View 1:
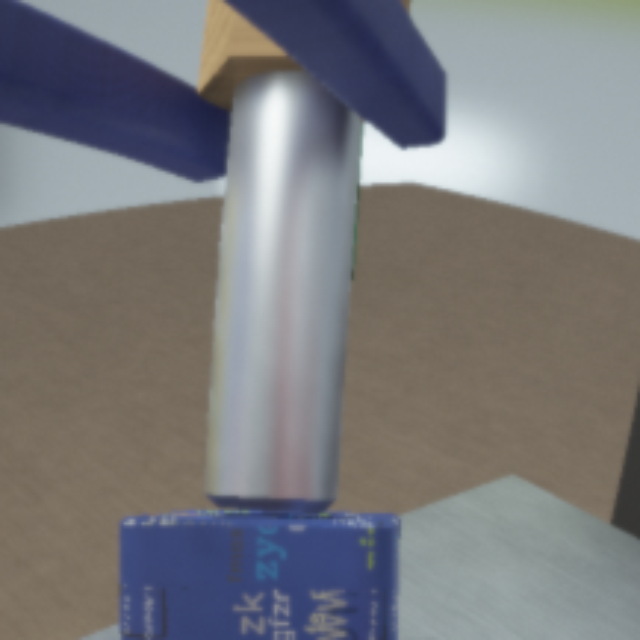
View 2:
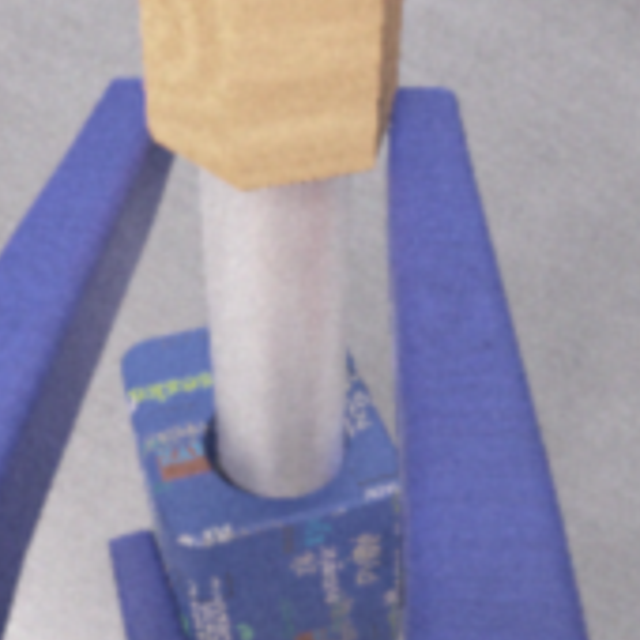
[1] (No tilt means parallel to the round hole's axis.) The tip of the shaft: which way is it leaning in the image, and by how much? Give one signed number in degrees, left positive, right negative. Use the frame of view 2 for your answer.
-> 2.1°

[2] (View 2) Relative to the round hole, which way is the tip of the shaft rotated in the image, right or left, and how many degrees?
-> Left, 2.1 degrees

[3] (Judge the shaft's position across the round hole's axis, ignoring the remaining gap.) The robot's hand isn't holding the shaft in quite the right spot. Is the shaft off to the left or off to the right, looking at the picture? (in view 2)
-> It's off to the right.

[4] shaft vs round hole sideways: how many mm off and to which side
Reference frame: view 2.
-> 1 mm, right

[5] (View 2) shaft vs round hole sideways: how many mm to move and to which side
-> 1 mm, left

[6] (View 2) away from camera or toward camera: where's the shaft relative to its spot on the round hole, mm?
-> toward camera, 5 mm

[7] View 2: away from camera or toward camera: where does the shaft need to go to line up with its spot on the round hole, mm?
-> away from camera, 5 mm

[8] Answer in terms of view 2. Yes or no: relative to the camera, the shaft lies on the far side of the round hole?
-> No
